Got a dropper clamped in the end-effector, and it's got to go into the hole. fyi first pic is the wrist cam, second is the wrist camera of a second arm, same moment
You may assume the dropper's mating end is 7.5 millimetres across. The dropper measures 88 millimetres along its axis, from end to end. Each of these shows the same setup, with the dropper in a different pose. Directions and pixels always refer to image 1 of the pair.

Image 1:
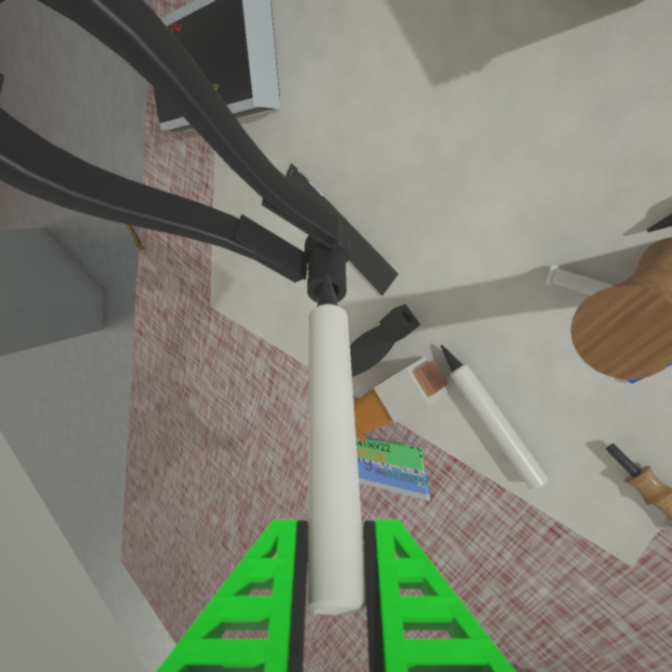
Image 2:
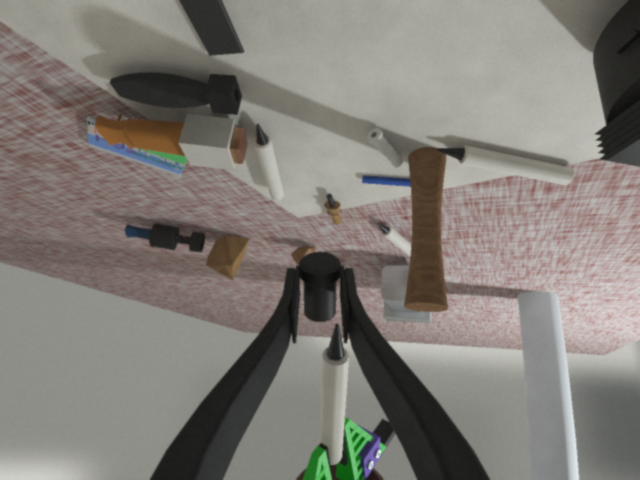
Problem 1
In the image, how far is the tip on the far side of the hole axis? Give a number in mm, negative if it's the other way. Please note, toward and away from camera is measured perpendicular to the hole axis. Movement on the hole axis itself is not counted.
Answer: -9
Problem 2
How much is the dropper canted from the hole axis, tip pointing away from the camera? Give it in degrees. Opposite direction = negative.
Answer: -2
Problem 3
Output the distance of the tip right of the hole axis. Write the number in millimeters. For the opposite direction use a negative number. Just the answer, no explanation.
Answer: 0
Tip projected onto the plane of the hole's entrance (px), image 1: [326, 270]

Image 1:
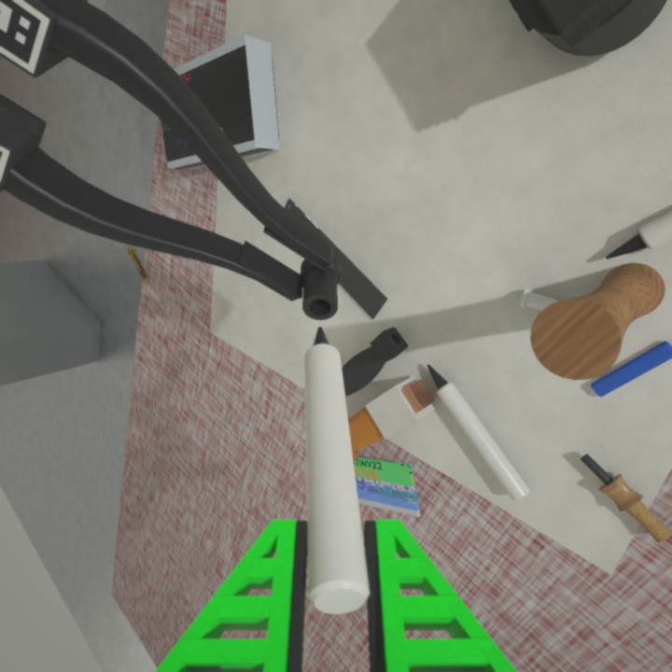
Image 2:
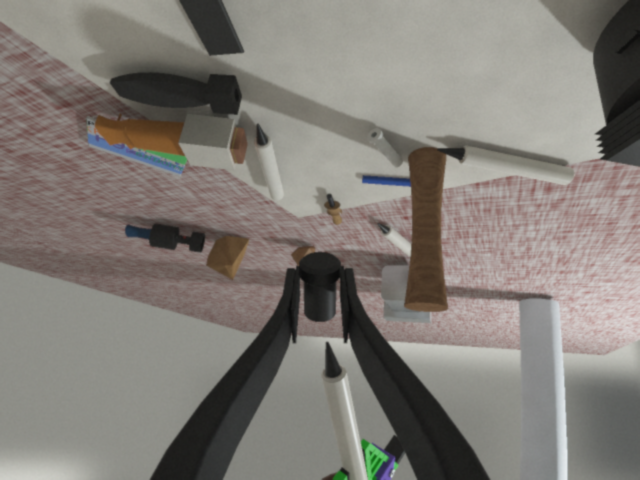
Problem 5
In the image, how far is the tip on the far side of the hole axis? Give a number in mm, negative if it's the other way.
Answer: -4
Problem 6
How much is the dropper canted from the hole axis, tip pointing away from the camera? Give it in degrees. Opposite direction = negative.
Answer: 11
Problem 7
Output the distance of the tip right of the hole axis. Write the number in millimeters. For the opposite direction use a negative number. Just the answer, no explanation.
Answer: 0
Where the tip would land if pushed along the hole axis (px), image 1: [320, 300]
